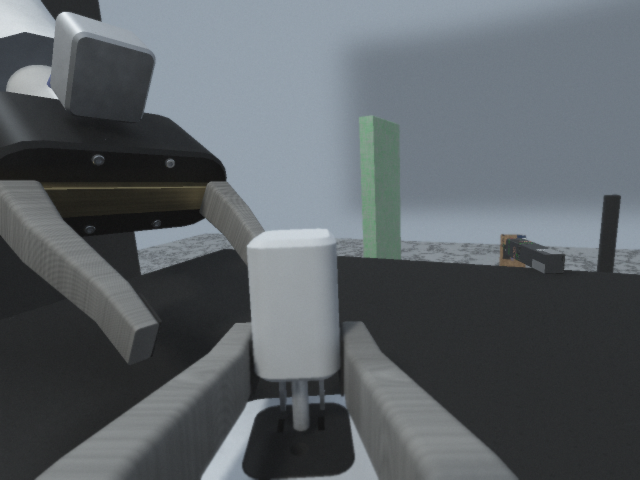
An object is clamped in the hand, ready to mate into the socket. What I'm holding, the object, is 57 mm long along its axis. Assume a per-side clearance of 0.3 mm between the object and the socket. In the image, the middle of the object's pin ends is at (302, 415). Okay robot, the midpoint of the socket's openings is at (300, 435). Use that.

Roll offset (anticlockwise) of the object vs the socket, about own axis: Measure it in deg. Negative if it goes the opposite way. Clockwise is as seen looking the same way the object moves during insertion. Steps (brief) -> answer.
Across its tip, its midline runs from (279, 416) to (325, 414)
Matched to the socket, that would run from (279, 416) to (325, 414)
So it's rolled about 0°
So: 0

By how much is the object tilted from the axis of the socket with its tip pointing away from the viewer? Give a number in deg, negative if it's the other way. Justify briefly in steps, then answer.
If it were straight, the object would be seen about 57° from end-on
It's seen about 57° from end-on
Its back end leans 57 - 57 = 0°
So: 0

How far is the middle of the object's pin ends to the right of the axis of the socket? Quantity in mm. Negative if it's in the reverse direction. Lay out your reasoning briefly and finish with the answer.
Tip at (302, 415), socket at (300, 435)
Gap along the axis ≈ 2.8 mm
Pushed straight in, it lands at (303, 423)
Its miss has a component of 3.4 px to the right
Scale that way ≈ 3.28 px/mm
Offset = 3.4 / 3.28 = 1.0 mm
So: 1.0

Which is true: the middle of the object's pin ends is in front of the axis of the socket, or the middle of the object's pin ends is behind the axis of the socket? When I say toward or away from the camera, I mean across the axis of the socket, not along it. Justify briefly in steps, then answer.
Tip at (302, 415), socket at (300, 435)
Gap along the axis ≈ 2.8 mm
Pushed straight in, it lands at (303, 423)
Its miss has a component of 11.3 px away from the viewer
Scale that way ≈ 2.07 px/mm
Offset = 11.3 / 2.07 = 5.5 mm
So: behind

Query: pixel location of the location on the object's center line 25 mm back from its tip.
(298, 338)

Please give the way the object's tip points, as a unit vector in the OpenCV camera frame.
[0.04, 0.99, 0.12]

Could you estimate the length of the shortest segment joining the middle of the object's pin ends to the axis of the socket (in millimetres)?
5.5
